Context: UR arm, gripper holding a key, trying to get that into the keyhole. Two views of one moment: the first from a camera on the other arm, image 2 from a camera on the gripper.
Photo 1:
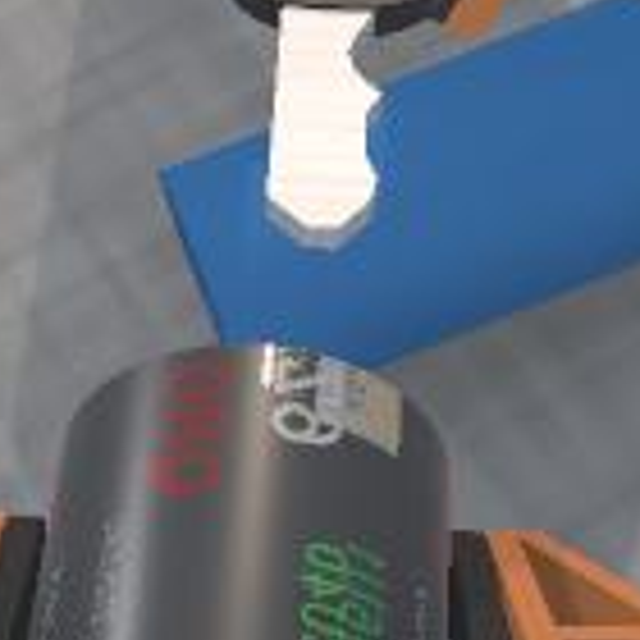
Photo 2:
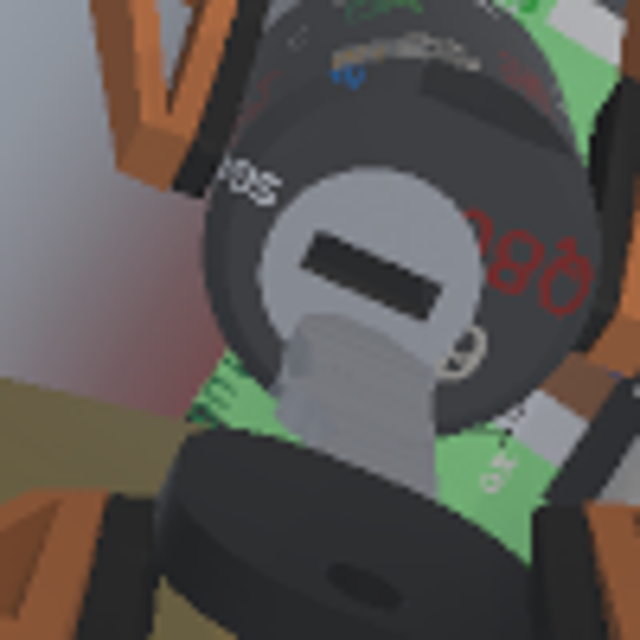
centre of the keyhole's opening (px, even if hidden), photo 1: (276, 476)
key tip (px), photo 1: (321, 236)
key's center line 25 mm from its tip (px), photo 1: (332, 27)
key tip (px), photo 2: (354, 339)
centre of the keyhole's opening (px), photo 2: (371, 276)
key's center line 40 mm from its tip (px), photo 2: (349, 606)
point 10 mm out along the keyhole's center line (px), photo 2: (371, 321)
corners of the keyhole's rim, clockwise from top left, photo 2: (317, 228), (444, 285), (425, 323), (298, 267)
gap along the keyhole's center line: 21.7 mm
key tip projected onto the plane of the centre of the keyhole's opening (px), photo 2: (355, 239)
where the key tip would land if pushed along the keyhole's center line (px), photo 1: (306, 460)
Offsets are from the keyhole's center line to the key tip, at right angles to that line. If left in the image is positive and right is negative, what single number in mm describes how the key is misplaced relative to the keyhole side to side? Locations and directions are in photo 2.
+1.1 mm
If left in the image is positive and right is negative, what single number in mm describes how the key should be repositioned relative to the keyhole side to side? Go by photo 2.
-1.1 mm
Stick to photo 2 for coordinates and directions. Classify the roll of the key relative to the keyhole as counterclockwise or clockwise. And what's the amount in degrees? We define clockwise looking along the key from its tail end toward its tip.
counterclockwise, 1°
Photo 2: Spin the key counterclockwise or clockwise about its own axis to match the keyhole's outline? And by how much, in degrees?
clockwise, 1°
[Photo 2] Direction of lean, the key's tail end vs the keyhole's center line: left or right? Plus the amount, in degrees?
0°
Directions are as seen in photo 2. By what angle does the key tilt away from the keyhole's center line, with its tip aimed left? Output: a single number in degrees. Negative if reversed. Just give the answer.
0
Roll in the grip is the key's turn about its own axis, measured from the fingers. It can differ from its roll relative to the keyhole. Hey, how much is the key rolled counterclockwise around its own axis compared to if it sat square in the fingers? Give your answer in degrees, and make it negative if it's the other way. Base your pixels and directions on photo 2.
-22
